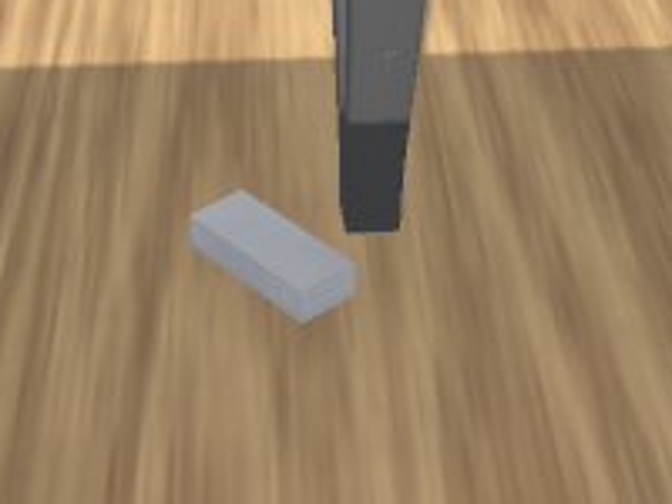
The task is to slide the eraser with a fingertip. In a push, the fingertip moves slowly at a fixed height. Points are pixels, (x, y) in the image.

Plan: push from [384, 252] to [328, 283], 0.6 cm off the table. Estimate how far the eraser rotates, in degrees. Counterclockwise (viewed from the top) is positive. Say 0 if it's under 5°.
-27
